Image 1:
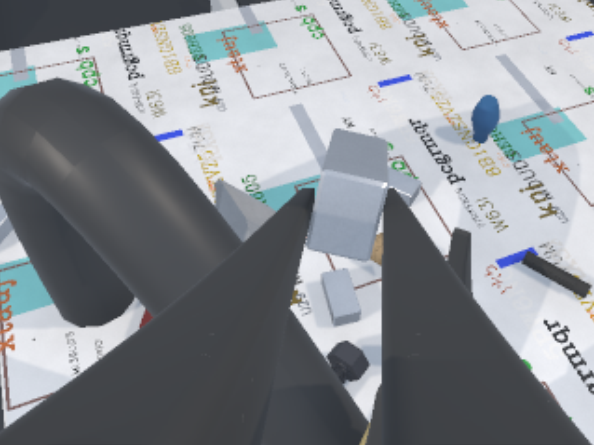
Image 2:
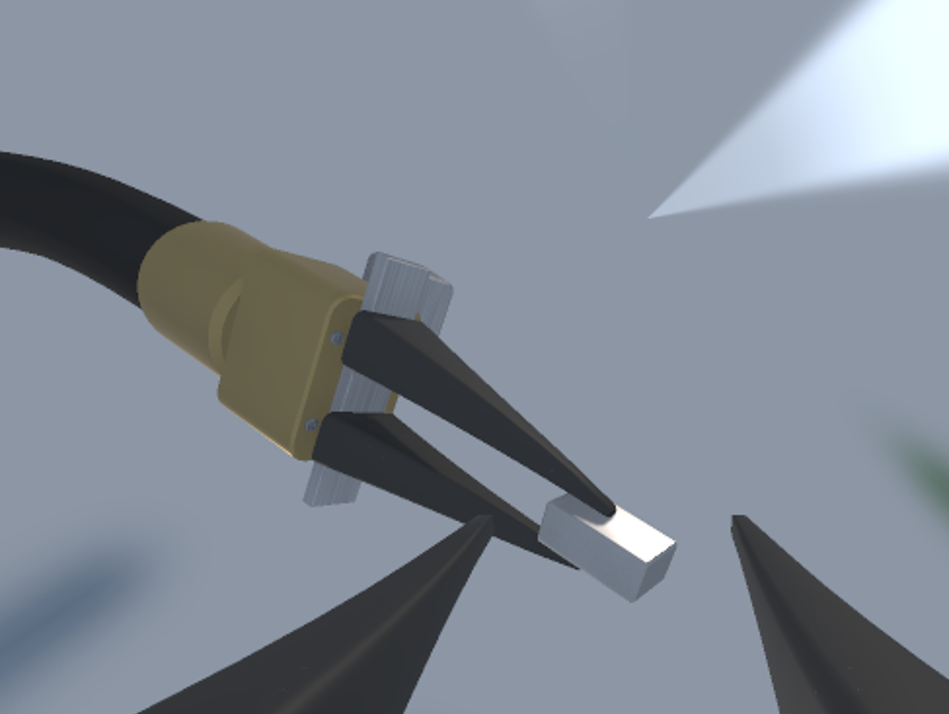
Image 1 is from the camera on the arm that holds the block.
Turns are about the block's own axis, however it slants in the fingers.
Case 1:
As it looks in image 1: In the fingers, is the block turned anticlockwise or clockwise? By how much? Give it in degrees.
clockwise, 13 degrees
